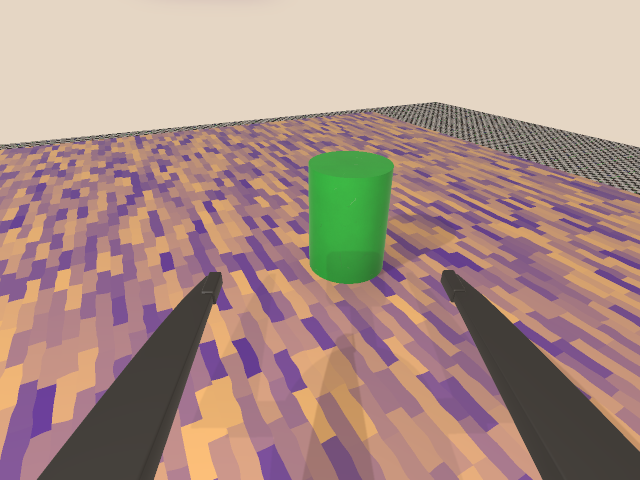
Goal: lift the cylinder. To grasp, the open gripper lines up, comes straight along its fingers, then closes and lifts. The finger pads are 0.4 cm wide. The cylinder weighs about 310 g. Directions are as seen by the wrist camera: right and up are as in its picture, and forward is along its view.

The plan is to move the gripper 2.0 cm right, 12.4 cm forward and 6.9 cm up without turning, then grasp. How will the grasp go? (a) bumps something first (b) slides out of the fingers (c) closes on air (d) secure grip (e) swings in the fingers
d

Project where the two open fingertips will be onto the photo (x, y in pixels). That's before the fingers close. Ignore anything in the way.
(286, 177) and (415, 177)

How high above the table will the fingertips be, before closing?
8.1 cm

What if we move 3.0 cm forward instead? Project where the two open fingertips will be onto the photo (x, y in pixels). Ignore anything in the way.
(236, 272) and (423, 271)

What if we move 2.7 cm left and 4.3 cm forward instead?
(196, 270) and (373, 268)

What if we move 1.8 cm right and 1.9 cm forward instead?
(265, 273) and (462, 272)

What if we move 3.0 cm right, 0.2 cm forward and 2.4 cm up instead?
(285, 227) and (500, 226)
